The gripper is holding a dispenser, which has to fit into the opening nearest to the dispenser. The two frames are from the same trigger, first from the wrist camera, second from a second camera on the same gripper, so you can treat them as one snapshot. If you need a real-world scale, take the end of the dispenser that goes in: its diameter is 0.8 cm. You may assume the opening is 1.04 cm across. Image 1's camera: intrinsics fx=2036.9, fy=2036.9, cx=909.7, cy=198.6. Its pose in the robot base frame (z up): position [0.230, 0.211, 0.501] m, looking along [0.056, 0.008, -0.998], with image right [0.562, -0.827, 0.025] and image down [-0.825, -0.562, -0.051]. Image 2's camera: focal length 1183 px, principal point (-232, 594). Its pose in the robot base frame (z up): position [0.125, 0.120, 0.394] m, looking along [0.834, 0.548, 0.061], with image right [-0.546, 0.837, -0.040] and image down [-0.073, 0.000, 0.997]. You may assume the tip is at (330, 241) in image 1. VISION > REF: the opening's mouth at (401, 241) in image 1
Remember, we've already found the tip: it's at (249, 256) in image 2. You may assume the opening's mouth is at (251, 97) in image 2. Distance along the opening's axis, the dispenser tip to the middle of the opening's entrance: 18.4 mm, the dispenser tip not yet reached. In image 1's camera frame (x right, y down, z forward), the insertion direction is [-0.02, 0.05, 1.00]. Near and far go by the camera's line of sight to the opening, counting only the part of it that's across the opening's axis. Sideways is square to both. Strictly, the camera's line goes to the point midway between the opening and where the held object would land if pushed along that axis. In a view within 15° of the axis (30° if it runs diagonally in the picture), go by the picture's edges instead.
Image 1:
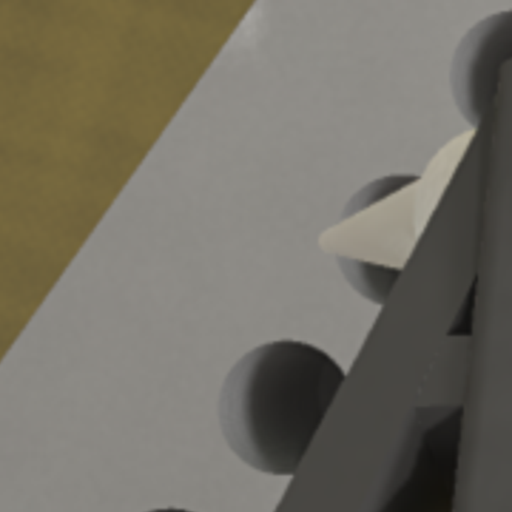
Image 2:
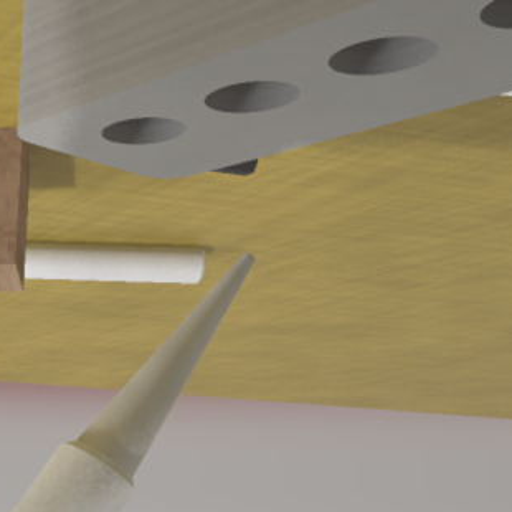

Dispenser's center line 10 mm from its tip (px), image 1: (380, 234)
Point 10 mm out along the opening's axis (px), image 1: (371, 236)
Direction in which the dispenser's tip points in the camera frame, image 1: [-0.56, 0.06, 0.83]
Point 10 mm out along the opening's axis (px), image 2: (246, 184)
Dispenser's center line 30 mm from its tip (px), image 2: (97, 467)
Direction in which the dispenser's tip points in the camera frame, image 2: [0.57, -0.82, -0.08]
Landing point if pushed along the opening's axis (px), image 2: (260, 95)
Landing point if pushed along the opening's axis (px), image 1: (391, 248)
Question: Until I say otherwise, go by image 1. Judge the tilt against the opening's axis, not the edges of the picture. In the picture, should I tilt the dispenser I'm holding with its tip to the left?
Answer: No
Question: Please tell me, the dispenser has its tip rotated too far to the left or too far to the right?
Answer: Too far to the left.
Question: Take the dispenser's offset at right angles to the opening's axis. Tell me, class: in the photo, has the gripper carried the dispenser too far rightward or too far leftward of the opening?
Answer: It has carried it too far leftward.
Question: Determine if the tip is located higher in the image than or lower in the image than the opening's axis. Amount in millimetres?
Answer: Lower, 0.6 mm
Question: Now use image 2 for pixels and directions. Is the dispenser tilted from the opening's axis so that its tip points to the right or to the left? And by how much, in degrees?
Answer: Right, 31°
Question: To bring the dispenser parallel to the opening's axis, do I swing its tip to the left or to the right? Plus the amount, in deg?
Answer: Left, 31°
